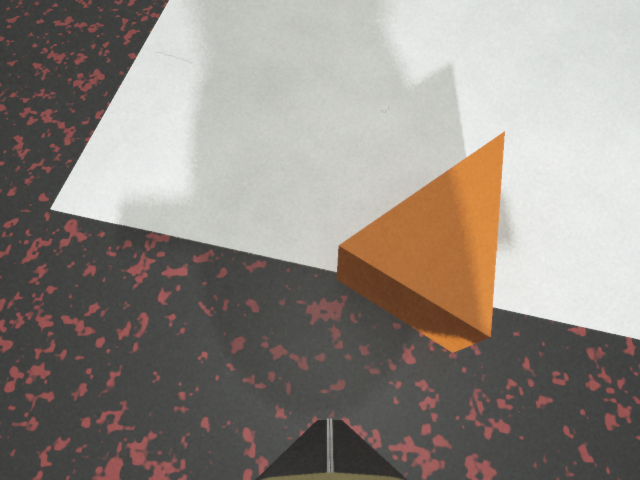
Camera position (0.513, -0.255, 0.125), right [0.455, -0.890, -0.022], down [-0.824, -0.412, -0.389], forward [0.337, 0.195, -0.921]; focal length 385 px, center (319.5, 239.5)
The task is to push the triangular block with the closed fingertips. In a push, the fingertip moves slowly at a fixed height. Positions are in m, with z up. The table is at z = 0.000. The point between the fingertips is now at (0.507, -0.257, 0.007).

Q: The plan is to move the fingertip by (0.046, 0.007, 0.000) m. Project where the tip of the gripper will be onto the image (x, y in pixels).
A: (374, 274)

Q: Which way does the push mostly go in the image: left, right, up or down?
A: up

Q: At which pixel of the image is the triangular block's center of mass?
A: (431, 250)

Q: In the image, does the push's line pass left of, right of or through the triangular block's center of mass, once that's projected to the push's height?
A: Left of it

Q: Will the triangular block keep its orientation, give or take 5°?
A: No
